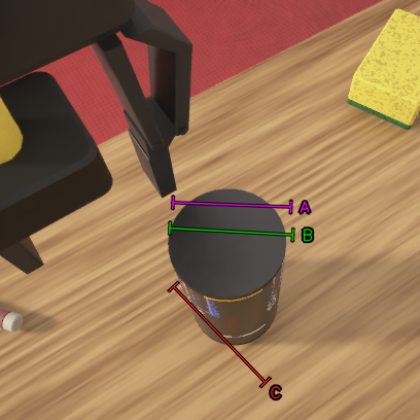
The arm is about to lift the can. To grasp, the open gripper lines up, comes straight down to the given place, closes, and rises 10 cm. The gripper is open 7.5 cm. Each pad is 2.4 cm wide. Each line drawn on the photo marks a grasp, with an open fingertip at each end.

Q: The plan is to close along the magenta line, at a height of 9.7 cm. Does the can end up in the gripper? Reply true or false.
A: false
